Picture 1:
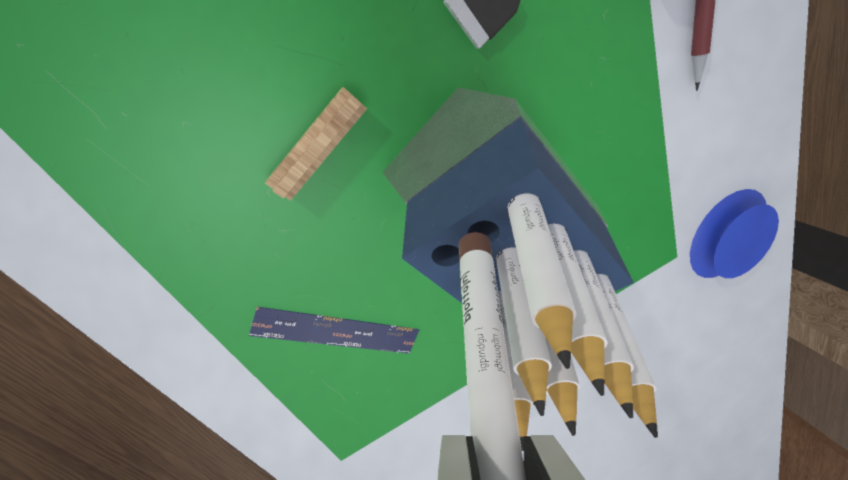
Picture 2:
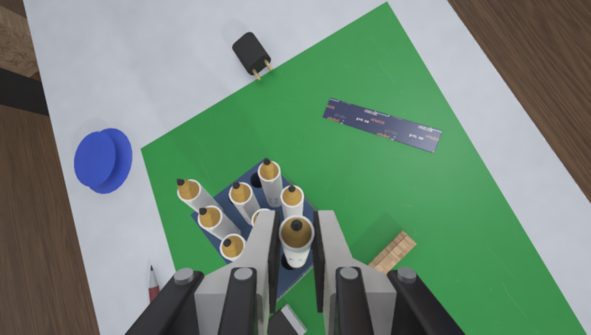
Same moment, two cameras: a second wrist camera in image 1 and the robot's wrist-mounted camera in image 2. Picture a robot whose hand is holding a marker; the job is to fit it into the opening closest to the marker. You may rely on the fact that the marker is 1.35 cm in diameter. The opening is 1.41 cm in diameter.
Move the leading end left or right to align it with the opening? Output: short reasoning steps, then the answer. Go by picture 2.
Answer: Leading end at (296, 258), opening at (290, 259)
Gap along the axis ≈ 6.1 mm
Pushed straight in, it lands at (296, 259)
Its miss has a component of 6.1 px right
Scale that way ≈ 1.39 px/mm
Offset = 6.1 / 1.39 = 4.4 mm
Final answer: left
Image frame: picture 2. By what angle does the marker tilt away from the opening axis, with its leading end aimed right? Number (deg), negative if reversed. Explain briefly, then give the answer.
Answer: Leading end at (296, 258)
50 mm back along its center line: (296, 248)
If it were straight, that would be at (296, 248)
The difference has a component of 0.0 px left
At about 1.86 px/mm, that's 0.0 / 1.86 = 0.0 mm
Its back end leans asin(0.0 / 50) = 0° that way
Final answer: 0
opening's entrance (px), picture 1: (483, 232)
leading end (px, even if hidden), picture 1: (474, 242)
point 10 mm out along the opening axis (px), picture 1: (485, 248)
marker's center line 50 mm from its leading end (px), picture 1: (485, 344)
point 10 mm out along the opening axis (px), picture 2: (290, 258)
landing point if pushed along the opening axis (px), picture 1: (473, 233)
